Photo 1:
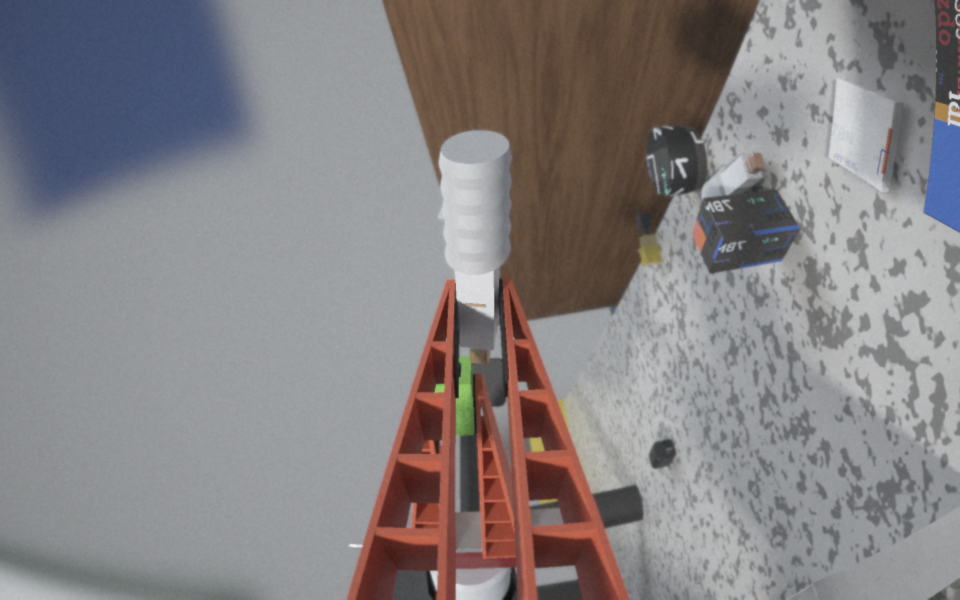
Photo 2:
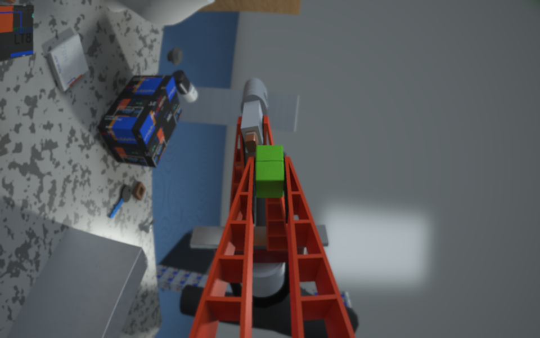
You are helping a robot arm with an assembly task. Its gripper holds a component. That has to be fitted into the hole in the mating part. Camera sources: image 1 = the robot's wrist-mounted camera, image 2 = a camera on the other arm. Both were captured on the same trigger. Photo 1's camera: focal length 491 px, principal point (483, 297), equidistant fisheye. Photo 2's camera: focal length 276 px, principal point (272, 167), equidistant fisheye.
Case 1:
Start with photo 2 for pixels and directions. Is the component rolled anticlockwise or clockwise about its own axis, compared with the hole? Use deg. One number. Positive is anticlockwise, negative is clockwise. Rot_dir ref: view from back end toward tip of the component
-9.3
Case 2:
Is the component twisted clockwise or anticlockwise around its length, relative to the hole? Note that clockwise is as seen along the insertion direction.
clockwise
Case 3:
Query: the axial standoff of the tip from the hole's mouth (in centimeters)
0.6 cm
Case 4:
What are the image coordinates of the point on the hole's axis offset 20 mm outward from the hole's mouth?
(269, 130)
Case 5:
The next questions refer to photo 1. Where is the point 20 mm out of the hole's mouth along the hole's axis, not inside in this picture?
(447, 321)
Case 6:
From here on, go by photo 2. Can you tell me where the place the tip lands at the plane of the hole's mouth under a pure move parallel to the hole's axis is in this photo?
(250, 155)
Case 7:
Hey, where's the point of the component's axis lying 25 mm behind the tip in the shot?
(252, 124)
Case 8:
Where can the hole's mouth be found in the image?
(269, 154)
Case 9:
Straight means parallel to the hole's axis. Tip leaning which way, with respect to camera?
Toward the camera.
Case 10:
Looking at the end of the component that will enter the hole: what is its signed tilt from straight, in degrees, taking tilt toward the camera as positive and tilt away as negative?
11.5°
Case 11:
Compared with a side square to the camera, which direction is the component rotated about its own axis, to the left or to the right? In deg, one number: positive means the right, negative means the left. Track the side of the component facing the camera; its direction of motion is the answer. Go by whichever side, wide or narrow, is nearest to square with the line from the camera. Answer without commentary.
-15.3
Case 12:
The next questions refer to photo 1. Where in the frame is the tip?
(480, 354)
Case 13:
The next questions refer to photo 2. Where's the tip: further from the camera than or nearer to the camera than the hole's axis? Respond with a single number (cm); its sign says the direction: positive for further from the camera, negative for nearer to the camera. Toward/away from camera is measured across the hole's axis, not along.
+0.1
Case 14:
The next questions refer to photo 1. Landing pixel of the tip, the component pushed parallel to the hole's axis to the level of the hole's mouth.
(481, 369)
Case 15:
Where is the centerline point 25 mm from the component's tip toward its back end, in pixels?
(479, 298)
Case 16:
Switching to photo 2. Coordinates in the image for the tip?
(251, 146)
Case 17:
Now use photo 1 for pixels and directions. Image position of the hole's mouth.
(450, 369)
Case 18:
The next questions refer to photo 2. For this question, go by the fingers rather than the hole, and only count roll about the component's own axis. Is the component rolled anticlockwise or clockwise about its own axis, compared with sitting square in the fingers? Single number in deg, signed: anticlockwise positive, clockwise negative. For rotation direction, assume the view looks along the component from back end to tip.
-9.3
